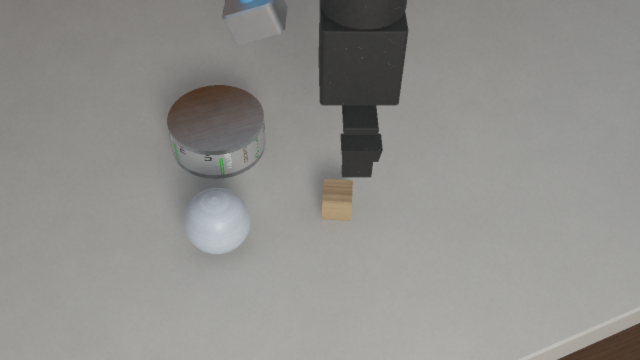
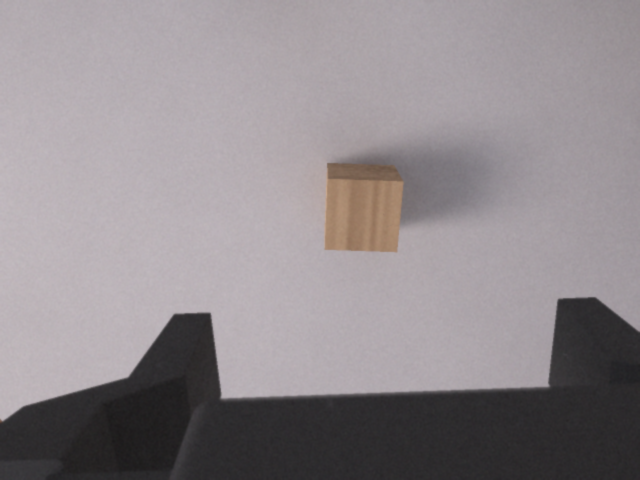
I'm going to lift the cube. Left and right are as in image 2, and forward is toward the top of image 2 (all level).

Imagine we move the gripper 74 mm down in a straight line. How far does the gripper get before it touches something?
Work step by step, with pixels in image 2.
Path of the gripper's tip: (383, 349) to (361, 235)
Height above the table: 90 mm to 16 mm
Nothing is in the way.
Answer: All the way
